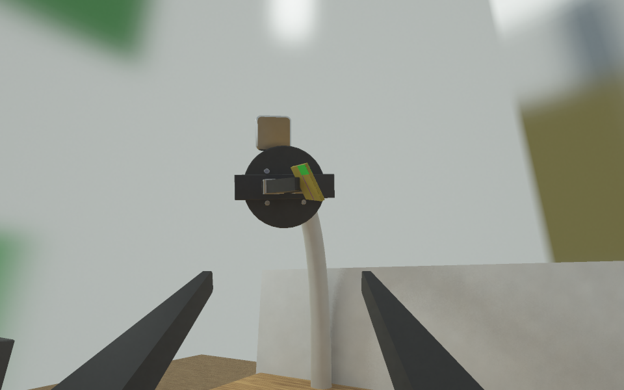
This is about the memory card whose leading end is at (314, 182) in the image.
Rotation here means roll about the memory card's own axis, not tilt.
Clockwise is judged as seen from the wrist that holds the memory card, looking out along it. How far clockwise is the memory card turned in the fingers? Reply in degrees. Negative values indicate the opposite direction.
26
